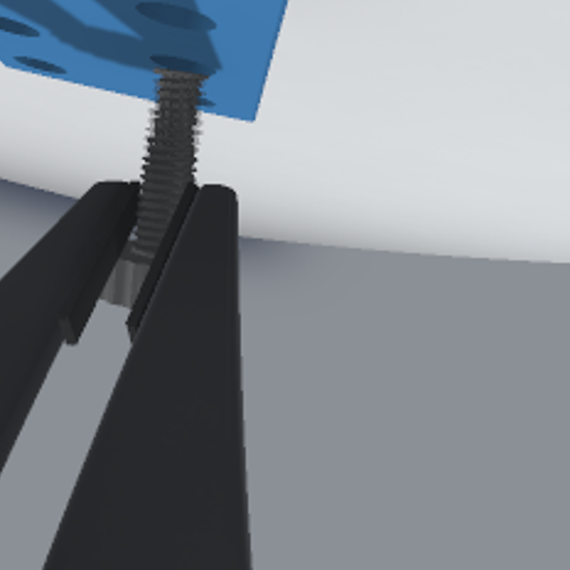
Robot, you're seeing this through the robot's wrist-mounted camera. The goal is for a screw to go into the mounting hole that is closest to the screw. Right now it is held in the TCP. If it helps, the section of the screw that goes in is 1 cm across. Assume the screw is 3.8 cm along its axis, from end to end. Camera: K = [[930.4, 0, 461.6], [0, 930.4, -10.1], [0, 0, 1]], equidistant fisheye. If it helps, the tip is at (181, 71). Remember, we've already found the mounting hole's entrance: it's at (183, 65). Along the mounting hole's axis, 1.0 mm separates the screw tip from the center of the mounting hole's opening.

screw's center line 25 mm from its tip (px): (163, 219)
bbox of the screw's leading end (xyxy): [153, 67, 209, 75]
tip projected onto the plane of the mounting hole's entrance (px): (183, 65)
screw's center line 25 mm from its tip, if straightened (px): (151, 218)
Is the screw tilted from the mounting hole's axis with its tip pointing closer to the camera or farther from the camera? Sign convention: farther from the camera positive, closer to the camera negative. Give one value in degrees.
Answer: -10
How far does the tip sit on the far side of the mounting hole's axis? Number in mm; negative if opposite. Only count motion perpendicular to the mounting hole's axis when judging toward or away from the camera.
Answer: 0.0
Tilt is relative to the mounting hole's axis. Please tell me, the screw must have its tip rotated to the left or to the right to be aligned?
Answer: To the right.
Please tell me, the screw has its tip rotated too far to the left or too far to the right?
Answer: Too far to the left.
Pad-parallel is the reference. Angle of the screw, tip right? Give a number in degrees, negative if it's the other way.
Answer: 7
